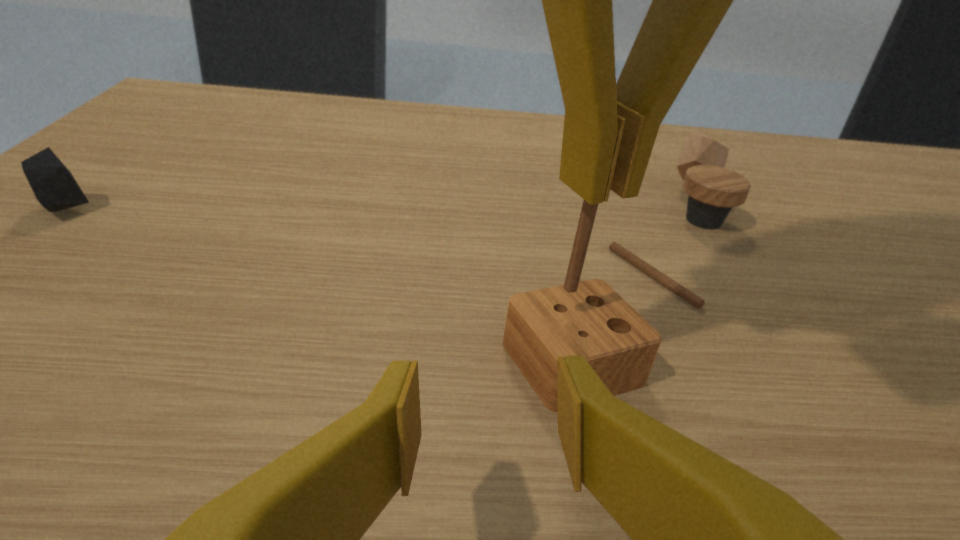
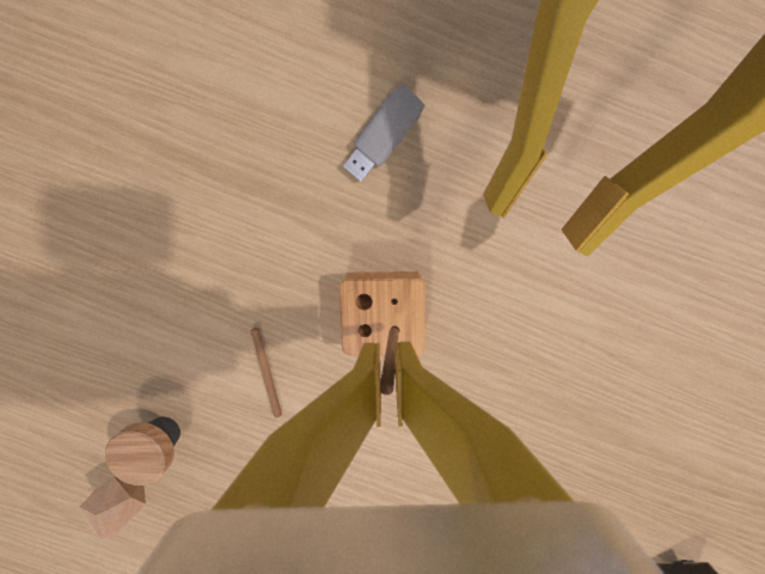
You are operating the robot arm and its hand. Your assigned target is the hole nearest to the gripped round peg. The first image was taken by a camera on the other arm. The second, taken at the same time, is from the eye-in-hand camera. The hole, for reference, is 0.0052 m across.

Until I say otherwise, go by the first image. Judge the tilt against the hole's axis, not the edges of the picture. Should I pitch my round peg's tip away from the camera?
Yes.
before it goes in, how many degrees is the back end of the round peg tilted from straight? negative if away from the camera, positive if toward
-2°
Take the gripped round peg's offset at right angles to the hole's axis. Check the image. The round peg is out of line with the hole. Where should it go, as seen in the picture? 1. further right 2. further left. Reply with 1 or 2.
2
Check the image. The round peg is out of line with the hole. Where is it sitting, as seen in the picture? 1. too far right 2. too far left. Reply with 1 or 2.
1
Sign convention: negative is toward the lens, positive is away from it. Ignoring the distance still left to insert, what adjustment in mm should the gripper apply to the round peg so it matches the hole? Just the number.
2.0
